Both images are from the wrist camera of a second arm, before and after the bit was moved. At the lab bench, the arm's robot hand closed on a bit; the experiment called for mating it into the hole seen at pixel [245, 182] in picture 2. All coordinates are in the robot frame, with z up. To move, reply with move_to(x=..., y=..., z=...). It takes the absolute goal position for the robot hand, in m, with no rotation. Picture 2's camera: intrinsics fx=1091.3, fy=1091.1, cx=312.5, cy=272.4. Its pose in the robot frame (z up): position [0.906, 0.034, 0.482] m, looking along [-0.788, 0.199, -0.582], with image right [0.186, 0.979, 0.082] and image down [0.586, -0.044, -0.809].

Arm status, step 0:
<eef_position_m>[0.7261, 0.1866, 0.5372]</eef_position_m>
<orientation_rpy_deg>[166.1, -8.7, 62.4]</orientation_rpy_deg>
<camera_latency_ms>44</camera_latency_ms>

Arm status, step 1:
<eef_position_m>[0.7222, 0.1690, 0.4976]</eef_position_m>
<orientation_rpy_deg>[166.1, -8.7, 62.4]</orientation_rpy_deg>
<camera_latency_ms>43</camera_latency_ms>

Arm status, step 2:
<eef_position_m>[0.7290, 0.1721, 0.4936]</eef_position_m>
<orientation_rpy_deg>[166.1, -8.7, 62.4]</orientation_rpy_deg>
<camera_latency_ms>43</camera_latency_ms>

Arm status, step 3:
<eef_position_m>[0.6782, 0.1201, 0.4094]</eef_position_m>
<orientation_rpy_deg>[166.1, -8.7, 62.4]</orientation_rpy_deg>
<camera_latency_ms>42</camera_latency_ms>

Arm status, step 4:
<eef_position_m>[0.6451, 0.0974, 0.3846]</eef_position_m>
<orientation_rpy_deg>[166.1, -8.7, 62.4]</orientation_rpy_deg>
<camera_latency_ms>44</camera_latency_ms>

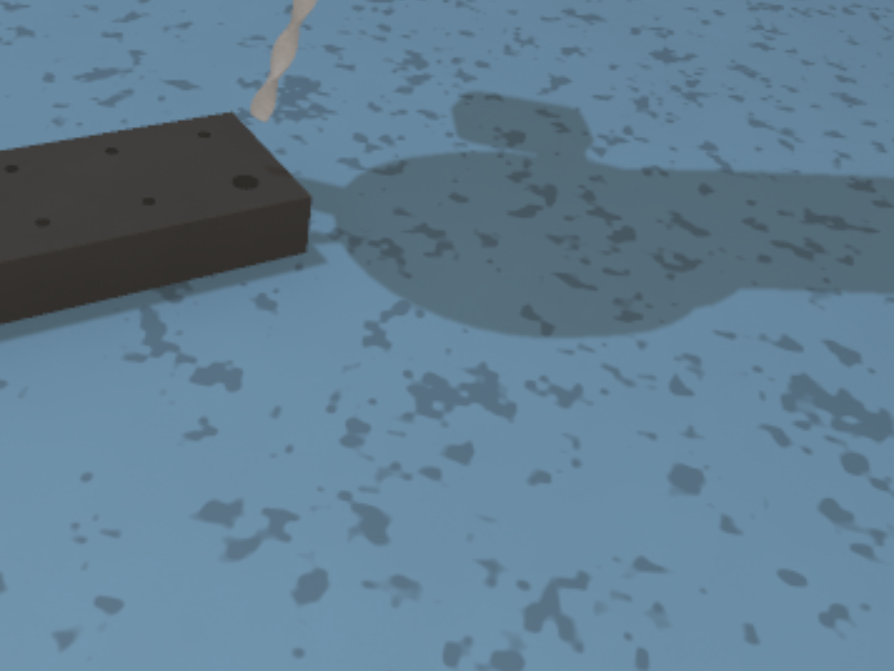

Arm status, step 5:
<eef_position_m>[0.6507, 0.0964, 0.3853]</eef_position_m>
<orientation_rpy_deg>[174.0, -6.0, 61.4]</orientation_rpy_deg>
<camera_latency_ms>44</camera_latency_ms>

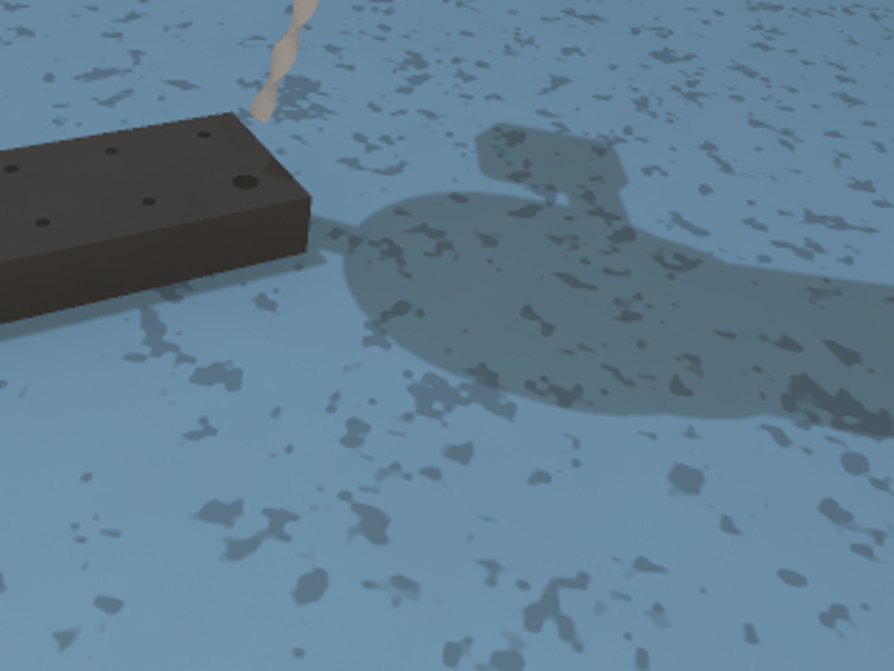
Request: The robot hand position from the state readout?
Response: [0.6507, 0.0964, 0.3853]

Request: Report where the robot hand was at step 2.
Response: [0.7290, 0.1721, 0.4936]

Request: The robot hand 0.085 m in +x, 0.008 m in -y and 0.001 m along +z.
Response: move_to(x=0.7357, y=0.0884, z=0.3863)
